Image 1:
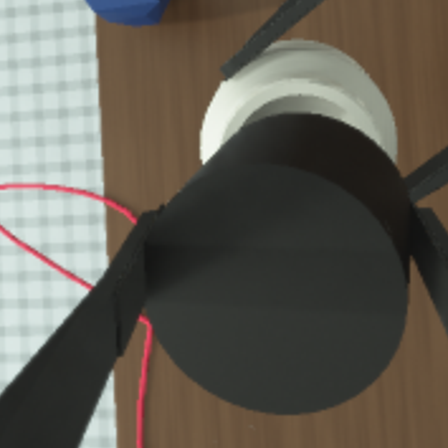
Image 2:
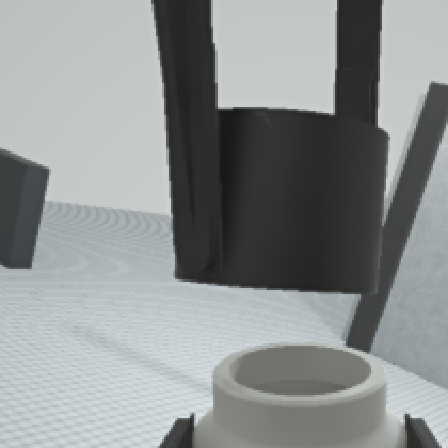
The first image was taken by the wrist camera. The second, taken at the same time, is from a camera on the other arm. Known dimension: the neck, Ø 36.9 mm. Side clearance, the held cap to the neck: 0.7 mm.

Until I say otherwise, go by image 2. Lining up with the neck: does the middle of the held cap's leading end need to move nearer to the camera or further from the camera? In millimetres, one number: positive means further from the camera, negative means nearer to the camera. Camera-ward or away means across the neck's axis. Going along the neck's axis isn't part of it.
-4.1
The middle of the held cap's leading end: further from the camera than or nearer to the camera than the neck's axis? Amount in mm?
4.1 mm further
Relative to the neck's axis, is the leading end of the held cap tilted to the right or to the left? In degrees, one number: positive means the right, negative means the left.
-4
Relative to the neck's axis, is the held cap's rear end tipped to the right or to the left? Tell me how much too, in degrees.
4 degrees right
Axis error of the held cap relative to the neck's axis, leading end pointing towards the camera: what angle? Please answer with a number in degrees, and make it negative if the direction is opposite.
11
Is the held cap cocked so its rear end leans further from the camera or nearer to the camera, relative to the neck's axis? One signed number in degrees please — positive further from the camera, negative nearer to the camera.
11
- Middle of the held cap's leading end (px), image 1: (302,216)
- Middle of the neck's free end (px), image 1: (300,163)
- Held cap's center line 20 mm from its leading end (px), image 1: (283,261)
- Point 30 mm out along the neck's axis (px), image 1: (303,206)
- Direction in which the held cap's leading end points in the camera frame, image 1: [0.19, -0.22, 0.96]
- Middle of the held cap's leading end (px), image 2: (276,285)
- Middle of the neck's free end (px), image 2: (299,367)
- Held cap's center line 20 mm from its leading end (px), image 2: (282,189)
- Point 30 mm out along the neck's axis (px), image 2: (299,225)
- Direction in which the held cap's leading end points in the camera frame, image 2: [-0.07, 0.99, 0.08]
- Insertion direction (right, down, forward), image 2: [0.00, 0.96, 0.27]
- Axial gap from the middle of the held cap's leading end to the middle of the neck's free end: 17.0 mm
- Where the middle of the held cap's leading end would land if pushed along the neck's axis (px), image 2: (277,361)
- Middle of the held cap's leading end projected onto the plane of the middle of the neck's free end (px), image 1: (300,191)
